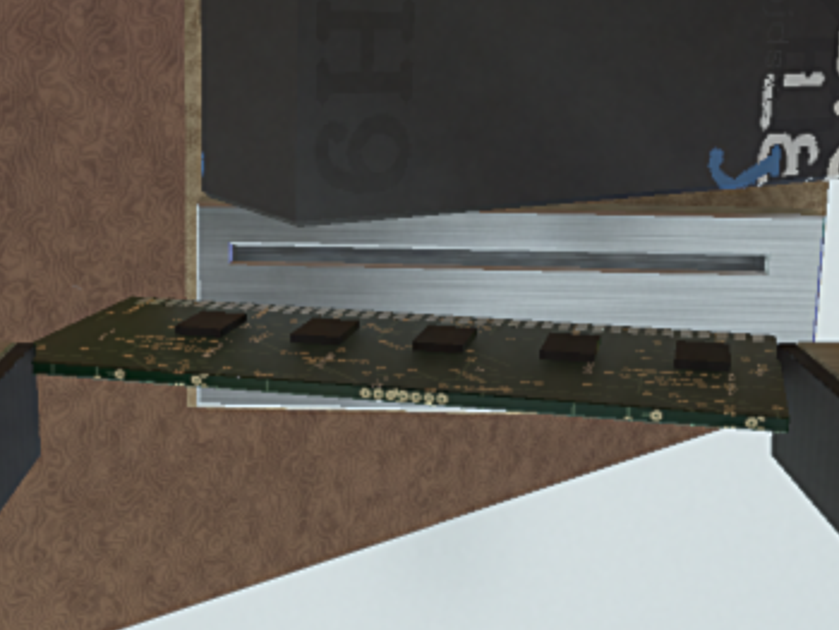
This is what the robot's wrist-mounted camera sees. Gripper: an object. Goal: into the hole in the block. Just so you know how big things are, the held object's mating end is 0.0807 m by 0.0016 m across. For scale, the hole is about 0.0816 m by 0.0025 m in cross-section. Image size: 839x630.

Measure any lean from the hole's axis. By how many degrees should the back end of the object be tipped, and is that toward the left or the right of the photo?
14.8°, toward the right.
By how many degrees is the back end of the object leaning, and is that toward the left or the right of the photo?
14.8°, toward the left.
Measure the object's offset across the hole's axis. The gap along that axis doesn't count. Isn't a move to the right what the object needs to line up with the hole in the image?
Yes
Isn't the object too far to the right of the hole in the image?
No
